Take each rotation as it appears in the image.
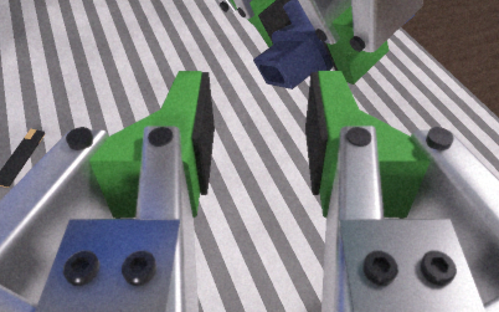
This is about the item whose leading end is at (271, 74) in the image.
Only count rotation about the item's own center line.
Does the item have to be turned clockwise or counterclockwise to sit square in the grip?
clockwise
